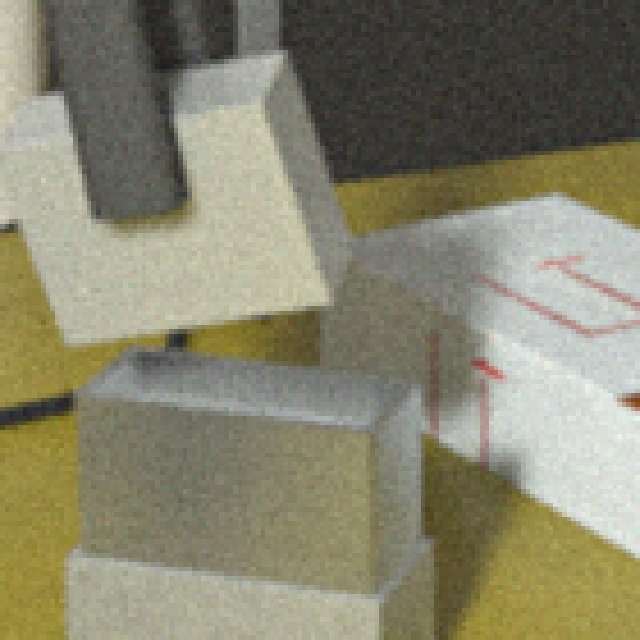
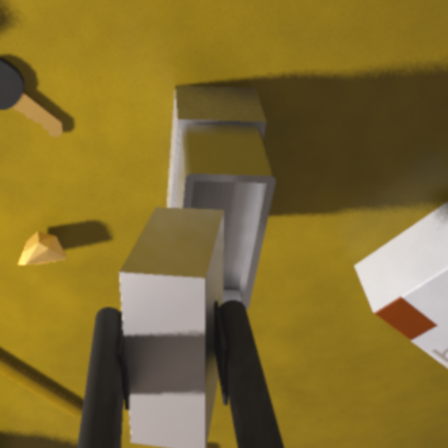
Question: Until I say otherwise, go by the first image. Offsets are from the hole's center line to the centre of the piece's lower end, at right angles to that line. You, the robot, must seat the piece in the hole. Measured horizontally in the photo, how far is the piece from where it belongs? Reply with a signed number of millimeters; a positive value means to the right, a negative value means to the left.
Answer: -6.8 mm

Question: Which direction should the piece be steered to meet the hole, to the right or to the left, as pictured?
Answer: It should be steered to the right.

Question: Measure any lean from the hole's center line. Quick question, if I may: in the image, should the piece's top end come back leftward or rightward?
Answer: It should come back 17° rightward.

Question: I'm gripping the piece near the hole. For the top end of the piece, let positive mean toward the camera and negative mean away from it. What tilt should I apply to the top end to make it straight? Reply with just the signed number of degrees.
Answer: -7

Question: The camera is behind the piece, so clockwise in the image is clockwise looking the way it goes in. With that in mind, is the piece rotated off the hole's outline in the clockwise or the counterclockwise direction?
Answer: It's rotated off in the counterclockwise direction.

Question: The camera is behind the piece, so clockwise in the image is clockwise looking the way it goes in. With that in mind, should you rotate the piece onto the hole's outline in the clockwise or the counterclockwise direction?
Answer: Rotate it in the clockwise direction.

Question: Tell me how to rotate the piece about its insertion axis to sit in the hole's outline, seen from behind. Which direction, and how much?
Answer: Clockwise, 6 degrees

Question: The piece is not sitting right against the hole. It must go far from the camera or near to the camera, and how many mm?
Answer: Far from the camera, by 9.6 mm.

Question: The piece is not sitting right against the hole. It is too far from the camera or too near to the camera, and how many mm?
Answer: Too near to the camera, by 9.6 mm.
